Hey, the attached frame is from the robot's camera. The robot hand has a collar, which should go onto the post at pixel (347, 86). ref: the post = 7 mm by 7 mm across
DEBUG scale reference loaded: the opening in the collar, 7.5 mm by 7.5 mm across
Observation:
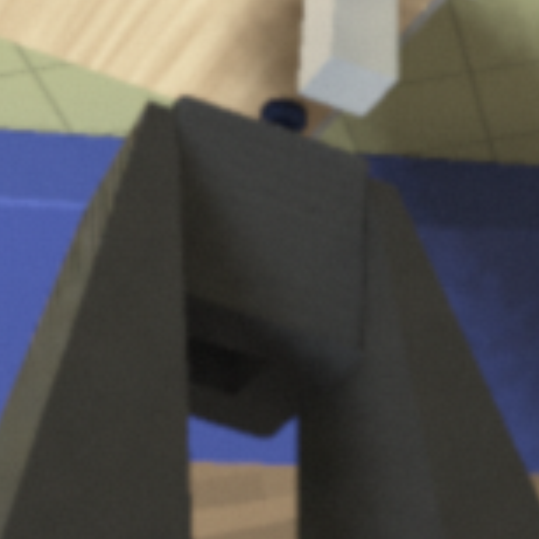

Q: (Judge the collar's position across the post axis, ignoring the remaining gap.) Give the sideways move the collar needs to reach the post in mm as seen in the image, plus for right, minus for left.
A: +10.1 mm

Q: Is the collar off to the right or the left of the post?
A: It's off to the left.

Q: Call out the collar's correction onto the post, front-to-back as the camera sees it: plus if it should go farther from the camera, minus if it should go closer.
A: -7.0 mm

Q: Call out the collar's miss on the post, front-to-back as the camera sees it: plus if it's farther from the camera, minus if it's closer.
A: +7.0 mm
